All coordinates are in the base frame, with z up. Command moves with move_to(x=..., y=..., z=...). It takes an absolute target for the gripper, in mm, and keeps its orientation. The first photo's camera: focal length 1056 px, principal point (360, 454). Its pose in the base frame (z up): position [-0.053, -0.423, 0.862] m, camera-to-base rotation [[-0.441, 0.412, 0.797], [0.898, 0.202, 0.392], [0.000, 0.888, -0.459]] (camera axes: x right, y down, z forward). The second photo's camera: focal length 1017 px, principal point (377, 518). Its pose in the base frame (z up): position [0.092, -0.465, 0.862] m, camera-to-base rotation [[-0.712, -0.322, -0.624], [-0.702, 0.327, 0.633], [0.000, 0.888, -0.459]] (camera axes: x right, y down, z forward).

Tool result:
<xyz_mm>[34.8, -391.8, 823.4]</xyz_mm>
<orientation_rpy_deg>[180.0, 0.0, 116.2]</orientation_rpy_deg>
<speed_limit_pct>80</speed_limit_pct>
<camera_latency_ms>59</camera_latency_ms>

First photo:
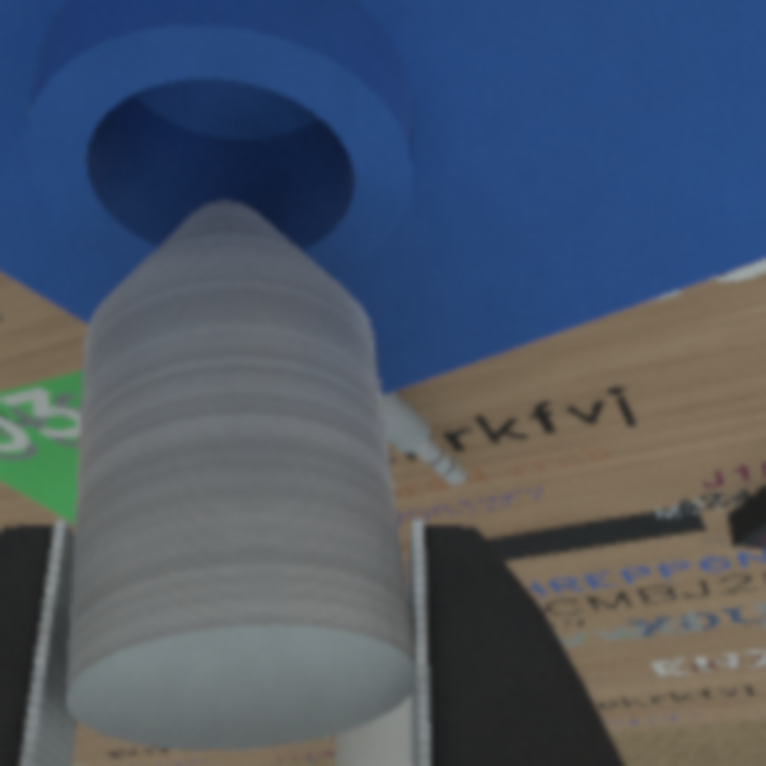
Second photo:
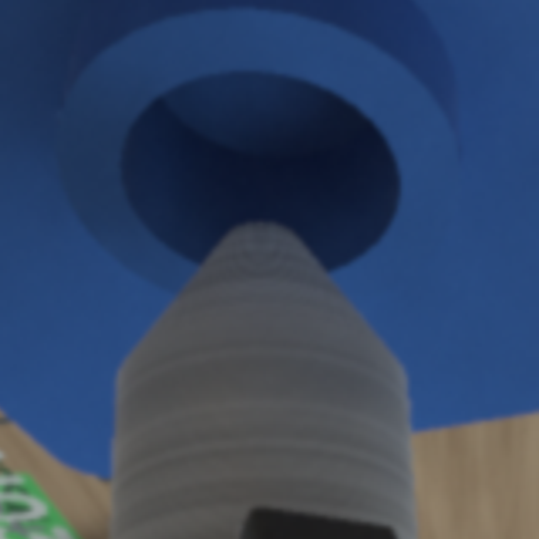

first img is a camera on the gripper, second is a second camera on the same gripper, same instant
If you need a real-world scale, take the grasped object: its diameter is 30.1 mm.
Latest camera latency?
59 ms
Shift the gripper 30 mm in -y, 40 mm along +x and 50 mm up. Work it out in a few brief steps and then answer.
Now at [34.8, -391.8, 823.4]
Move by [40.0, -30.0, 50.0]
x: 34.8 + 40.0 = 74.8
y: -391.8 - 30.0 = -421.8
z: 823.4 + 50.0 = 873.4
So: move_to(x=74.8, y=-421.8, z=873.4)
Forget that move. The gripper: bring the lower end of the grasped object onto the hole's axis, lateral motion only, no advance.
move_to(x=35.8, y=-392.4, z=823.4)
